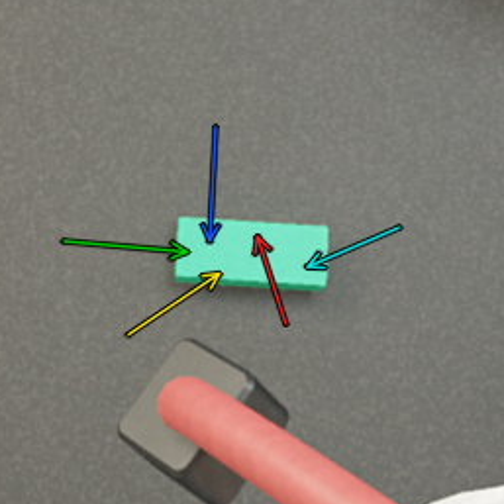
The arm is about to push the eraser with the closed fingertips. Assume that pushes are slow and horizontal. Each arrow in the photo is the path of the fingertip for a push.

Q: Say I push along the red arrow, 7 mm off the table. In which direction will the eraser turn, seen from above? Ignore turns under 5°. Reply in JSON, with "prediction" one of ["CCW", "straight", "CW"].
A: {"prediction": "CCW"}
